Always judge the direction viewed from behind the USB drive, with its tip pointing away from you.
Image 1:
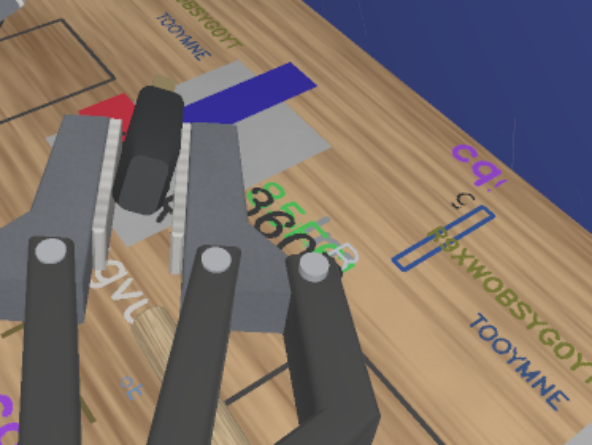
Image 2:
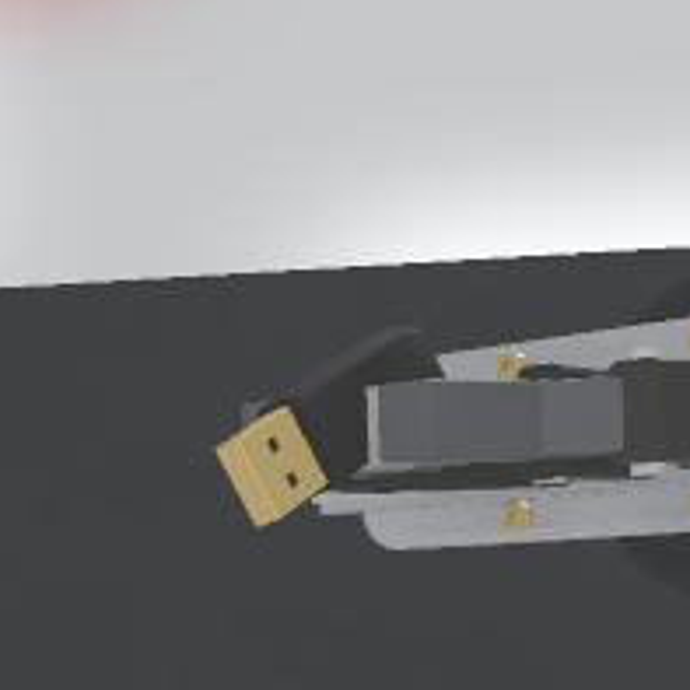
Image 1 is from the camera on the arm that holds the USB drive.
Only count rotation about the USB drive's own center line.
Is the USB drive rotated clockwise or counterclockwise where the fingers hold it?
Clockwise
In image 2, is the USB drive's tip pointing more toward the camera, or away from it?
Toward
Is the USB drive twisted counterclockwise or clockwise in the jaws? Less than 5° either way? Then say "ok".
Clockwise
